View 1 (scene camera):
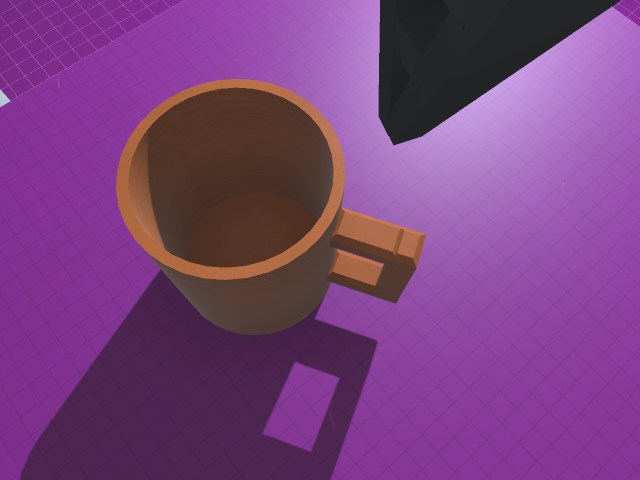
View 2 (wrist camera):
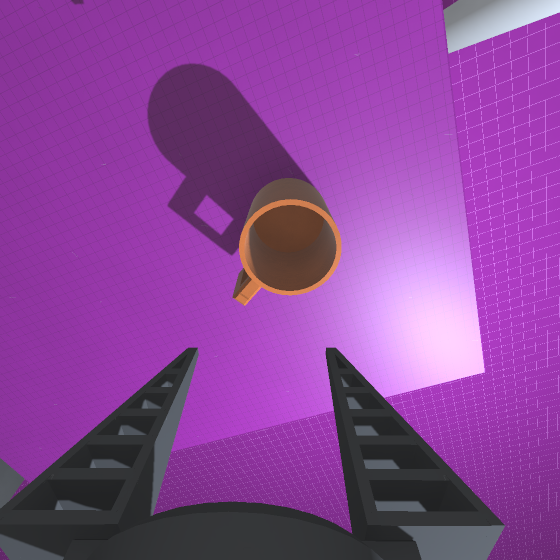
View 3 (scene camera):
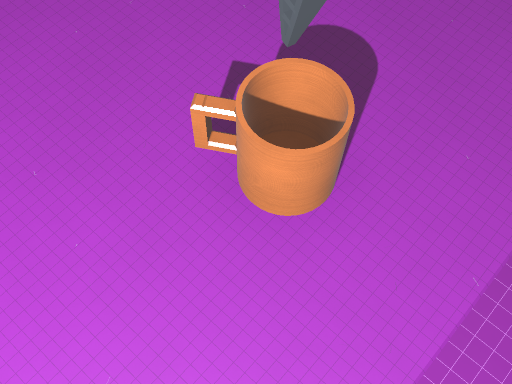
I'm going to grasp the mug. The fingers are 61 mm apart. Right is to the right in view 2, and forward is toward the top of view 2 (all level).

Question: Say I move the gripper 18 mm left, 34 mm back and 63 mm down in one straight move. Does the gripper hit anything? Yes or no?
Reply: No

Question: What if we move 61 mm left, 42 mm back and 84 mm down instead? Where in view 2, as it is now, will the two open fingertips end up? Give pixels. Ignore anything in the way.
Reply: [150, 323] and [229, 323]

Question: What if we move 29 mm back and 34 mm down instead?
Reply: [216, 352] and [316, 352]

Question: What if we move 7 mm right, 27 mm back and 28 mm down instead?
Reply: [225, 356] and [328, 356]

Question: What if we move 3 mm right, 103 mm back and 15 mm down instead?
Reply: [224, 460] and [317, 460]

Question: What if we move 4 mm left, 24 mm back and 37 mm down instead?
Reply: [209, 342] and [309, 342]

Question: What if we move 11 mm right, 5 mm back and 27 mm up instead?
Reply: [210, 403] and [358, 403]

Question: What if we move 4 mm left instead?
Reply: [189, 350] and [316, 350]

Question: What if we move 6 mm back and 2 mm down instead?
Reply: [200, 357] and [324, 357]
